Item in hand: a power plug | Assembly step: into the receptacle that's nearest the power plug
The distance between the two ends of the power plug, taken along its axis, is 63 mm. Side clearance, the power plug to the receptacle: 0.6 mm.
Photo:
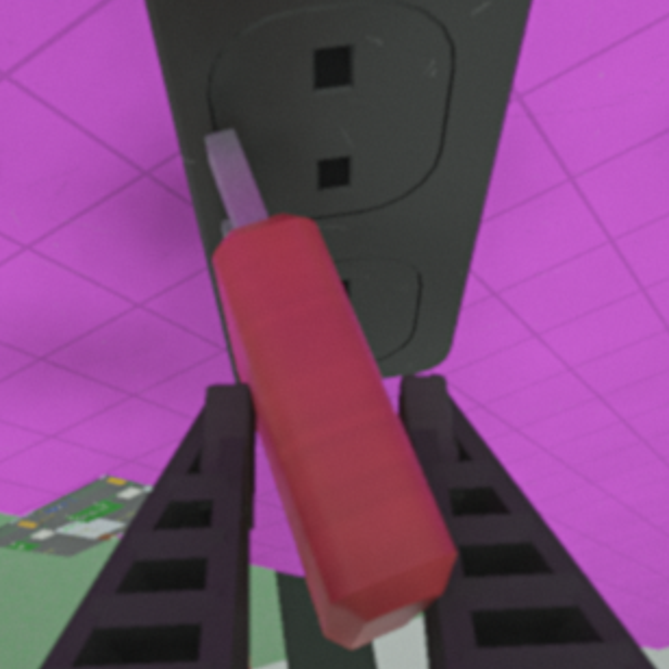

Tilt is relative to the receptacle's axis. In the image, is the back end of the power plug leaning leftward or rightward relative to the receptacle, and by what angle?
Rightward, 10°
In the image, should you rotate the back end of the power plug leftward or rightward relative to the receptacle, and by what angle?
Leftward, 10°
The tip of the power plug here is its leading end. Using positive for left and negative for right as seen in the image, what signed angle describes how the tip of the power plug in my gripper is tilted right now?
10°
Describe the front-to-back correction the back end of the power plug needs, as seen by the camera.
Leaning toward the camera
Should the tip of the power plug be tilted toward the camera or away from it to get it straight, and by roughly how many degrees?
Away from the camera, 7°
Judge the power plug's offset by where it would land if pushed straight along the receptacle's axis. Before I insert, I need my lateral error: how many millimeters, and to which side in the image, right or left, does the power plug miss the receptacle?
17.3 mm, left
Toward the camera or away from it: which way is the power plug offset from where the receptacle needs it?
Away
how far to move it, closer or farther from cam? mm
closer, 6.3 mm
